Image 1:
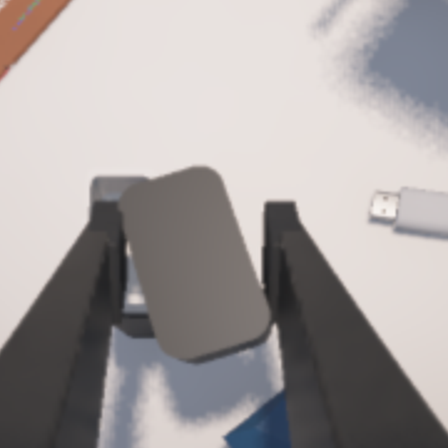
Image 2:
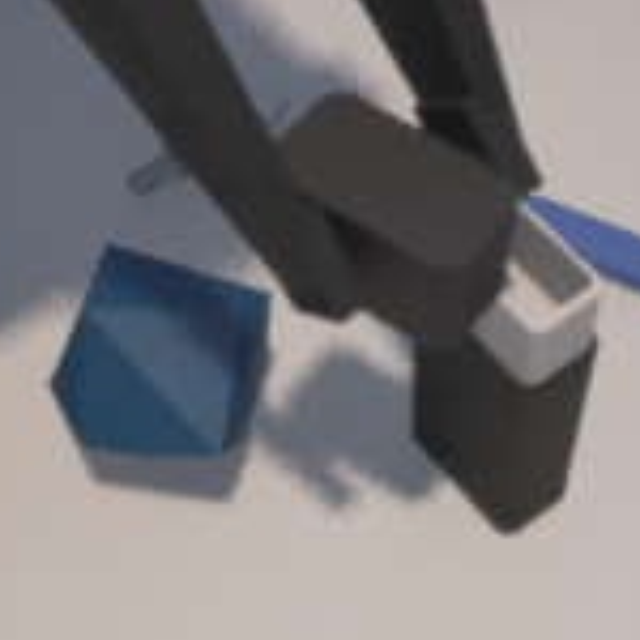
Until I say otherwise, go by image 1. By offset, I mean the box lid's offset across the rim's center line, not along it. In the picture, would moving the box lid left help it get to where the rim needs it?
Yes
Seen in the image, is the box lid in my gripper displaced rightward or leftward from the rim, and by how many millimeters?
Rightward, 16 mm
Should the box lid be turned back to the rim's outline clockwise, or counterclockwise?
clockwise
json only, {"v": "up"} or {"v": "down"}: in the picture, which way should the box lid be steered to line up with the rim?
{"v": "up"}
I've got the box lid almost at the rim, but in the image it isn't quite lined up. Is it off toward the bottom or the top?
bottom
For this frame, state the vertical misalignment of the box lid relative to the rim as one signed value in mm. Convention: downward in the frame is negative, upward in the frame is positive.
-9 mm
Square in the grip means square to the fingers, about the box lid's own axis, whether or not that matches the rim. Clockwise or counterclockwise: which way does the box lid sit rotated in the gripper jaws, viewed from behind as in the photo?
Counterclockwise
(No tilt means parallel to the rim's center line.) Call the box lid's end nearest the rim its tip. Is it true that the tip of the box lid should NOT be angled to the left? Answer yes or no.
no
